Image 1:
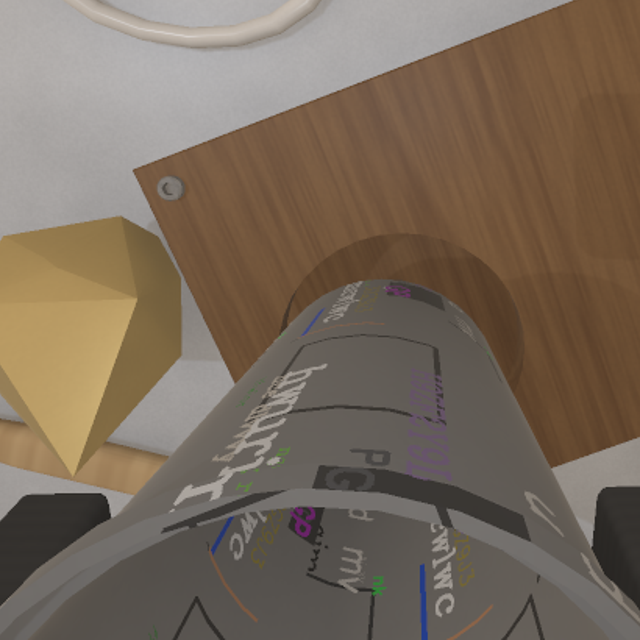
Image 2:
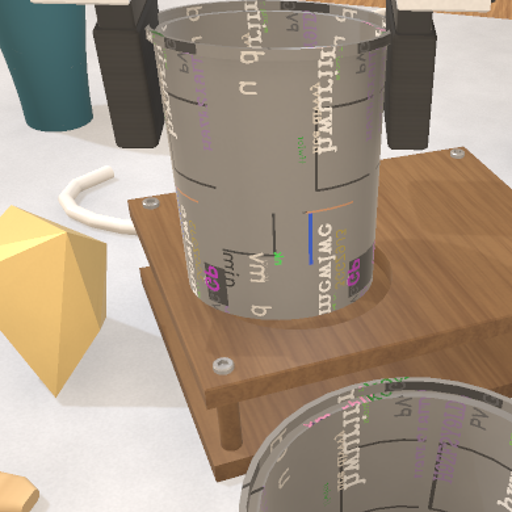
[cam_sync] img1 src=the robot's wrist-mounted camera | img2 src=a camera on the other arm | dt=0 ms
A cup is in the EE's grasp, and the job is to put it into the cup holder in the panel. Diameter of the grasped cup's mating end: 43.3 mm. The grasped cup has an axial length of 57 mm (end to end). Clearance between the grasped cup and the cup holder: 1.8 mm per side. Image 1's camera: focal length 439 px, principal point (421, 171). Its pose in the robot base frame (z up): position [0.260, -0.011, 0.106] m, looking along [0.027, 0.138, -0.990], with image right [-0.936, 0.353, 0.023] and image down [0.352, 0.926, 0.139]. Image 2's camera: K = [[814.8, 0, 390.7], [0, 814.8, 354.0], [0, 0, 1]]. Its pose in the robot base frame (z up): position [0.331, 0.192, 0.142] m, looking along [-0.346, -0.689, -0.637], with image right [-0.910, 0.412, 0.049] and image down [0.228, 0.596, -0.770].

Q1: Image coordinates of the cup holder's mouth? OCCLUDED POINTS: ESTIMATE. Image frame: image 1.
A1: (402, 352)
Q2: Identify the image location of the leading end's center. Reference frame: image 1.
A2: (383, 395)
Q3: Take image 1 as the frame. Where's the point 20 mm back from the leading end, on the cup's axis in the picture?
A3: (372, 471)
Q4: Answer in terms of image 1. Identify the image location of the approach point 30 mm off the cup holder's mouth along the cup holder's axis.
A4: (397, 485)
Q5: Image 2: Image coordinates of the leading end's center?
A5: (282, 274)
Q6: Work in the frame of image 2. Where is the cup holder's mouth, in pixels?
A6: (298, 271)
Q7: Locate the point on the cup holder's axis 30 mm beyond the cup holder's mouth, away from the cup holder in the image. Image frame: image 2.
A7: (295, 160)
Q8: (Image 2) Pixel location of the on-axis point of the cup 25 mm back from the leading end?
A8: (278, 173)
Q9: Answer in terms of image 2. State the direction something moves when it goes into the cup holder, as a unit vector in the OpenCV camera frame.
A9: [-0.05, 0.77, 0.64]
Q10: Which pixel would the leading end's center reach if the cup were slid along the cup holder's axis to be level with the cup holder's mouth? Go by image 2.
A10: (282, 286)
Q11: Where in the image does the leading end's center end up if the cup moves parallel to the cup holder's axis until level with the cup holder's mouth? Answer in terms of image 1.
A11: (384, 384)
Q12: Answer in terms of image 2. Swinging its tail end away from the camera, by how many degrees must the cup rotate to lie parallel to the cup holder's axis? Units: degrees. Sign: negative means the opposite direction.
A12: -7
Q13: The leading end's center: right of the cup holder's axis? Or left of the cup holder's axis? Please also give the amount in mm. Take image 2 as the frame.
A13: 3.9 mm left
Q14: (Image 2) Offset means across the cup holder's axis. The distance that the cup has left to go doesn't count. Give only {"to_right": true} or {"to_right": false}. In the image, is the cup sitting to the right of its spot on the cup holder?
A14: {"to_right": false}
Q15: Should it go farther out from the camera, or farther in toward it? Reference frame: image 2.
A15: Farther out from the camera, 6.3 mm.
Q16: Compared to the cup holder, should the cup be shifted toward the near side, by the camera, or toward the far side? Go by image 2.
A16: Toward the far side, 6.3 mm.
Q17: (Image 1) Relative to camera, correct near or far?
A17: Near
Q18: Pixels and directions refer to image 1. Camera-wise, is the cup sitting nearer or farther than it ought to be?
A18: farther
